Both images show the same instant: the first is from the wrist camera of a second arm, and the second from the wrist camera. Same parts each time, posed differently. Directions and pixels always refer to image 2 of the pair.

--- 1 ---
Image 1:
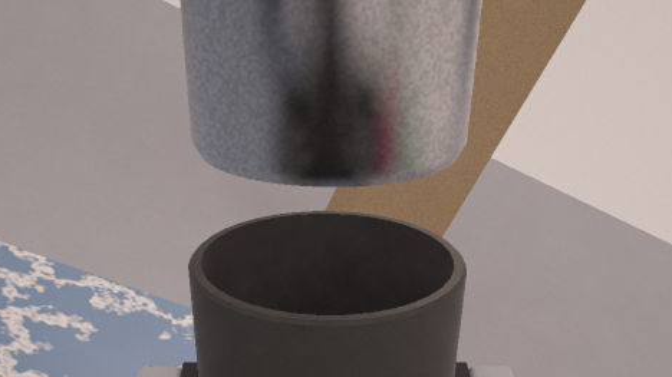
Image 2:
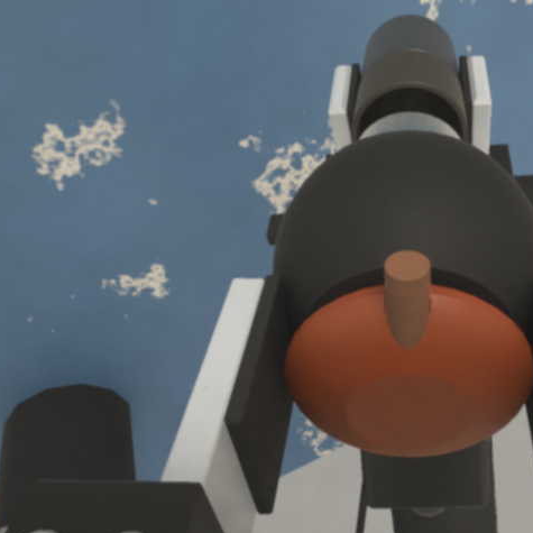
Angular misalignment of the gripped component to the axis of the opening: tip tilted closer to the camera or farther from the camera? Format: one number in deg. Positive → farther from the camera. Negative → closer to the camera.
0
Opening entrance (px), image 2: (409,139)

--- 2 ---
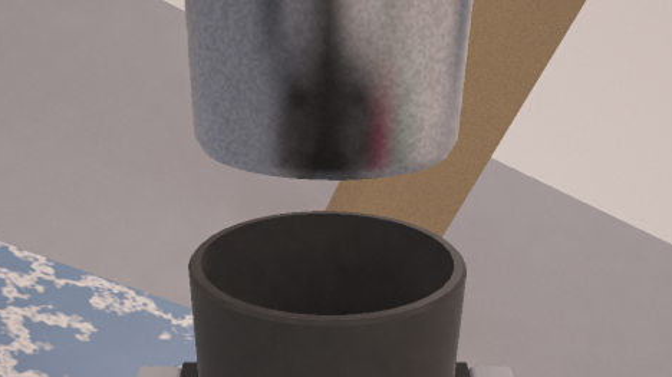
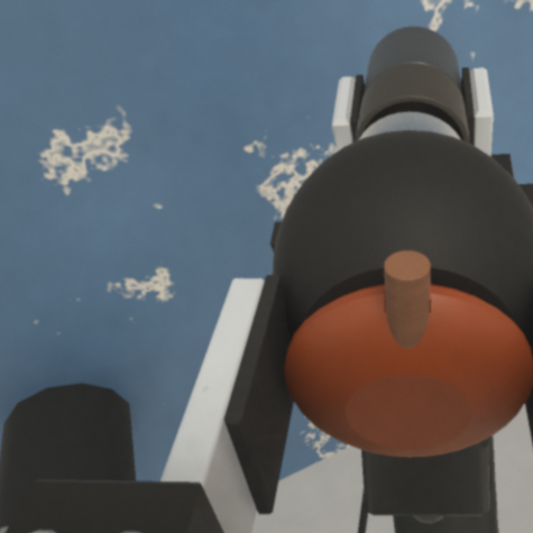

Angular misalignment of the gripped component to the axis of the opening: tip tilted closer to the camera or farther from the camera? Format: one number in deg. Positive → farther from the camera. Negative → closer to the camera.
0
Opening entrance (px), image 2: (411,151)

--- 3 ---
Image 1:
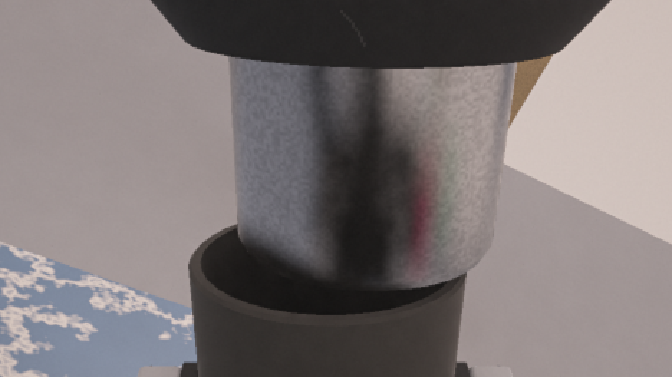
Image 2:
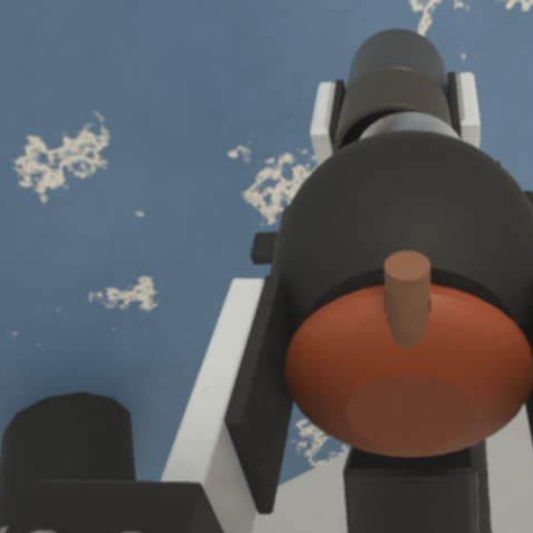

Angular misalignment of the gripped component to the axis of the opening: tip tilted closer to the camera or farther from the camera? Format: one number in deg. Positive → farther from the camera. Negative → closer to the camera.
0
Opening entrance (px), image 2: (393,162)

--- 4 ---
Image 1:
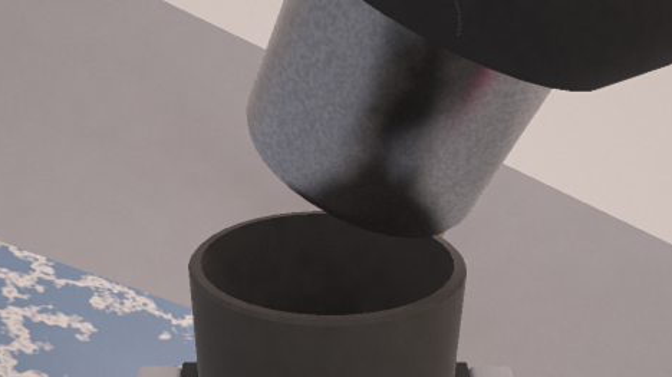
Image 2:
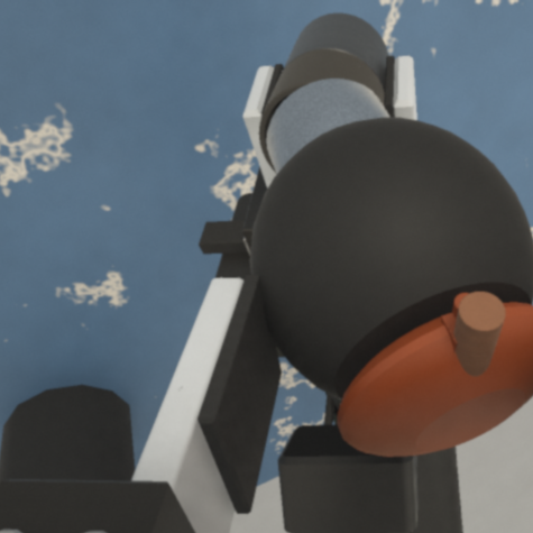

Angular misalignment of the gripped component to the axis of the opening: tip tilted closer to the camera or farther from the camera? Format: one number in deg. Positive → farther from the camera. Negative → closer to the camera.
-5
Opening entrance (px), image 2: (321,143)

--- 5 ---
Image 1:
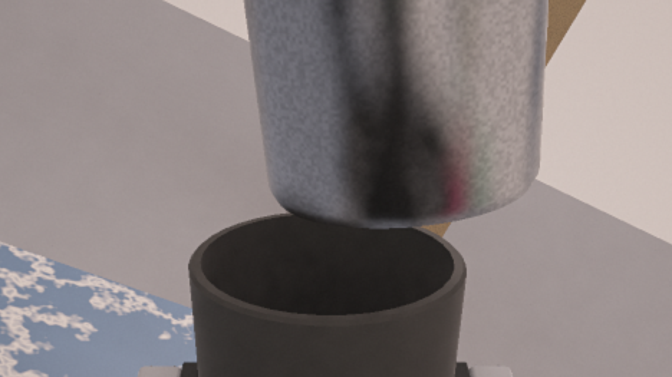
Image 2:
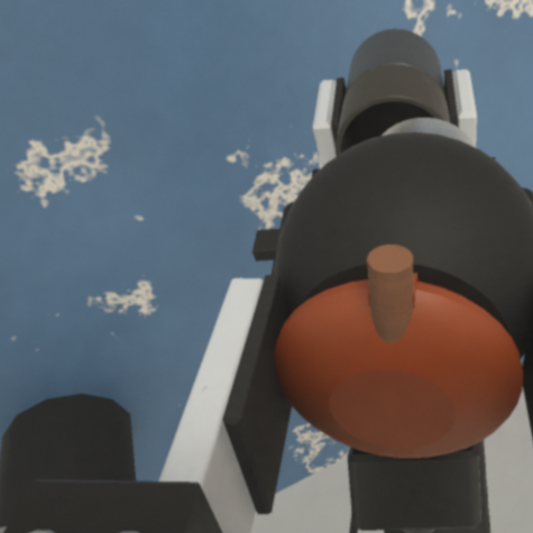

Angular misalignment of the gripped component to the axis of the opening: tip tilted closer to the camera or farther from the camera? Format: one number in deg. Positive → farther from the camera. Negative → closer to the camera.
1
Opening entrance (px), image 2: (394,153)
